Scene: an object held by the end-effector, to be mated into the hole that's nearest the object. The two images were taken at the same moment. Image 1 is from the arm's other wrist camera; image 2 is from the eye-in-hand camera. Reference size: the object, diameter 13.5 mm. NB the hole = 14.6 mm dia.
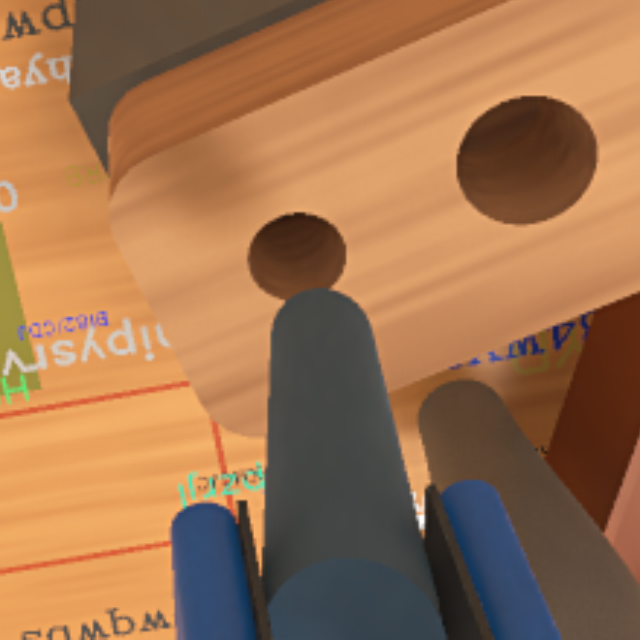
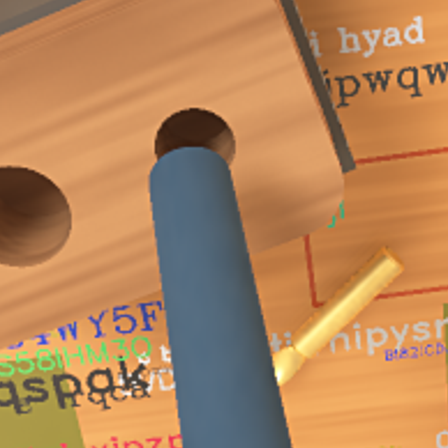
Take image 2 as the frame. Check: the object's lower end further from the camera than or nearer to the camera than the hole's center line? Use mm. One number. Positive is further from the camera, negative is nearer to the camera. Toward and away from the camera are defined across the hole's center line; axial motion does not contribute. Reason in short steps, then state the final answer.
Image 2: leading end at (189, 180), hole at (195, 147)
Image 1: leading end at (321, 339), hole at (297, 257)
Let g be the gap along the axis, d the offset away from image 2's camera, and s the offset to the right in image 2
s ≈ -0.5 mm
In image 2 it looks 5.4 mm out along the axis: 0.33 g + 0.94 d = 5.4
In image 1 it looks 10.9 mm out along the axis: 0.51 g - 0.81 d - 0.27 s = 10.9
Solving: g = 19.4 mm, d = -1.1 mm
Answer: -1.1
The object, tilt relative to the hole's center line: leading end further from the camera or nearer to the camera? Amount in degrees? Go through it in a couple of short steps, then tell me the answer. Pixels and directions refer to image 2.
If it were straight, the object would be seen about 21° from end-on
It's seen about 39° from end-on
Its rear end leans 39 - 21 = 18° further from the camera, so its leading end points nearer to the camera
Answer: Nearer, 18 deg
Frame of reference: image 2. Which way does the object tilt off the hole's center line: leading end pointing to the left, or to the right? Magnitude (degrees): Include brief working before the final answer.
Leading end at (189, 180)
50 mm back along its center line: (232, 423)
If it were straight, that would be at (179, 332)
The difference has a component of 61.3 px to the right
At about 8.17 px/mm, that's 61.3 / 8.17 = 7.5 mm
Its rear end leans asin(7.5 / 50) = 9° that way, so its leading end points to the left
Answer: Left, 9 deg
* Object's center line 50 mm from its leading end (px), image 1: (337, 491)
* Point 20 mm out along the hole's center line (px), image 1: (319, 335)
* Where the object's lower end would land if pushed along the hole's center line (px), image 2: (192, 141)
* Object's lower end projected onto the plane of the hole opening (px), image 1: (300, 264)
